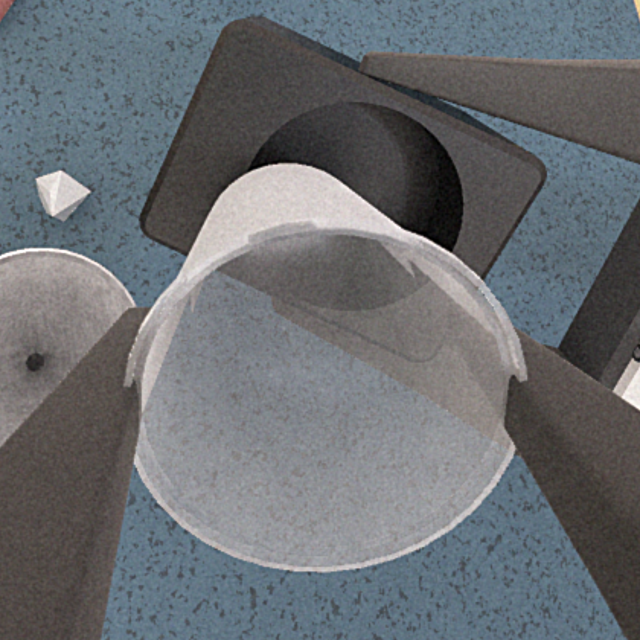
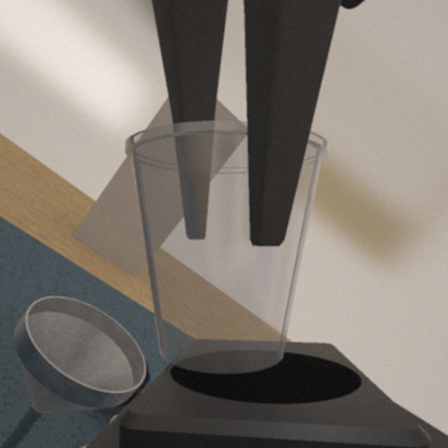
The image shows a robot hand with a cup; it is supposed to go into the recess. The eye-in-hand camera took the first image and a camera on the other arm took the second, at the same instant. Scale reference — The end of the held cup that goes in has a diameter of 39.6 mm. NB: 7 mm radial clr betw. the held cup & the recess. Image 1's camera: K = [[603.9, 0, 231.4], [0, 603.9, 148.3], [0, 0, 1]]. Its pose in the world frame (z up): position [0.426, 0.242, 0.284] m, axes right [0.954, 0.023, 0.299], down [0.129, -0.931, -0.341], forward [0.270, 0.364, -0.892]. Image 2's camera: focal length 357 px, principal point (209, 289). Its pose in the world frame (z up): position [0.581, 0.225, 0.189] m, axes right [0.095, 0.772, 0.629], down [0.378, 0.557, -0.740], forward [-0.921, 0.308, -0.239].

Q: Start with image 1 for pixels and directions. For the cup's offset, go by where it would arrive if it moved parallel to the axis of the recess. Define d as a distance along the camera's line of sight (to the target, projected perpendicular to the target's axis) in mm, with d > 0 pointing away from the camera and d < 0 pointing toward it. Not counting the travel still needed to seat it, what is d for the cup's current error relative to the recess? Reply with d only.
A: 5.3
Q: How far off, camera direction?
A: 5.3 mm too far from the camera.
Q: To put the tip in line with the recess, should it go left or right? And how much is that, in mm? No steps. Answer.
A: Right, 16.2 mm
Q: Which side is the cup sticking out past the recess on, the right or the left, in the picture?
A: left
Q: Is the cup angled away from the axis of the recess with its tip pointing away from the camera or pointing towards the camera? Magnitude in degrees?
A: Towards, 2°
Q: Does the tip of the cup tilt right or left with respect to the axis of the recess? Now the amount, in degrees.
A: Left, 6°
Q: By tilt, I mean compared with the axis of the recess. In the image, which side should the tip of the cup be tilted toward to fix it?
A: Right
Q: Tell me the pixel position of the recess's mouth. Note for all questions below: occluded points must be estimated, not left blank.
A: (349, 210)
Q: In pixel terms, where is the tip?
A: (285, 241)
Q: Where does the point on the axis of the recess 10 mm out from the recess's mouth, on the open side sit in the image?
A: (353, 225)
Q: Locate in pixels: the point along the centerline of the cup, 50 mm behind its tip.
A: (313, 363)
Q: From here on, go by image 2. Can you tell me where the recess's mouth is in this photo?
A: (262, 370)
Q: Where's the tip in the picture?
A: (221, 349)
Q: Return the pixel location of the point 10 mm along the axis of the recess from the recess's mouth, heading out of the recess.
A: (262, 336)
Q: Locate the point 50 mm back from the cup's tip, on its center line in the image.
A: (224, 191)
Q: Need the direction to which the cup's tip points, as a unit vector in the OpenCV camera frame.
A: [-0.02, 0.99, 0.16]
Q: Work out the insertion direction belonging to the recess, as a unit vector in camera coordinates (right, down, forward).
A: [-0.01, 1.00, 0.05]
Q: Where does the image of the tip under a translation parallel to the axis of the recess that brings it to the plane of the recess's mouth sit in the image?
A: (221, 359)
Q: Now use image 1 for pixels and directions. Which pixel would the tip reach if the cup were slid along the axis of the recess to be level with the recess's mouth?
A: (285, 236)
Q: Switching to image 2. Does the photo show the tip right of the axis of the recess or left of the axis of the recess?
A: Left
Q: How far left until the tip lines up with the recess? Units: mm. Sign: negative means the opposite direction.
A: -12.6
